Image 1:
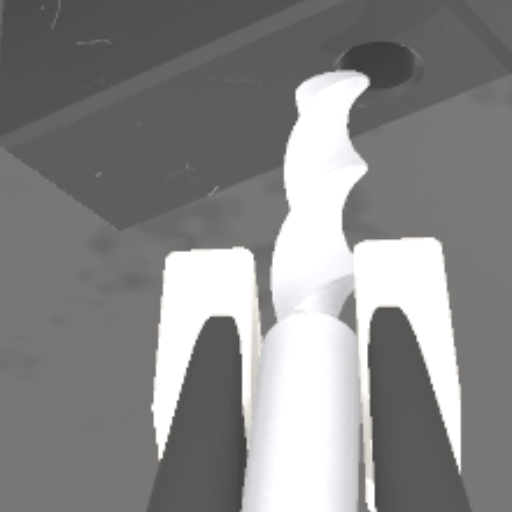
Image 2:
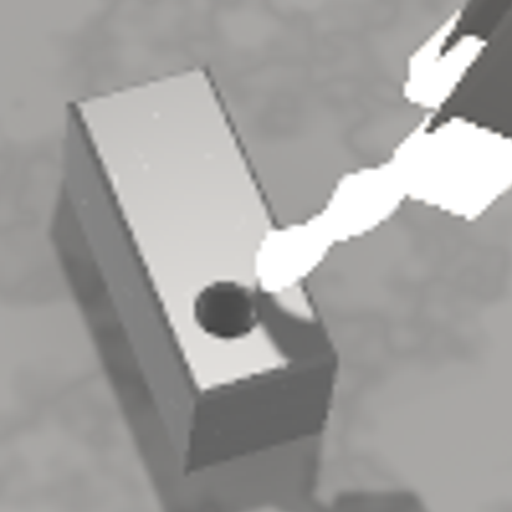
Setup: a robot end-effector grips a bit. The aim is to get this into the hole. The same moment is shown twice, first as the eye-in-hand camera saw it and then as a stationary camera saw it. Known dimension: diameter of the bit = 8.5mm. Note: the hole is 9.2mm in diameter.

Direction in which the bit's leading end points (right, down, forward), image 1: [0.03, -0.45, 0.89]
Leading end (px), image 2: [268, 268]
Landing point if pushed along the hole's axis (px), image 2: [264, 287]
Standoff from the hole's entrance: 6.2 mm
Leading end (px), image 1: [332, 87]
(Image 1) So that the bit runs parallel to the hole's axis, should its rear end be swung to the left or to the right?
Right
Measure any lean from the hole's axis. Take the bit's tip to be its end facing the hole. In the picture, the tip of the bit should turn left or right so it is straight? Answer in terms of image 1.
left
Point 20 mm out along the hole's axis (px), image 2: [236, 246]
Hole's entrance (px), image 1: [378, 71]
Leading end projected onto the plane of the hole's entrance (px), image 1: [330, 44]
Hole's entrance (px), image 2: [227, 310]
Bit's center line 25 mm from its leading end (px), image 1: [324, 191]
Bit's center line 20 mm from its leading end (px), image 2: [338, 216]
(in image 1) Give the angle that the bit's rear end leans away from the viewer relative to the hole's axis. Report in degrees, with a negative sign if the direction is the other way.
-28.5
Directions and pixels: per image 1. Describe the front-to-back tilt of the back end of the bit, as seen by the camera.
Leaning toward the camera
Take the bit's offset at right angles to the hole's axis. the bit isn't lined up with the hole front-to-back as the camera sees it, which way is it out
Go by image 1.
forward, toward the camera
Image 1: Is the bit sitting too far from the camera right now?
No
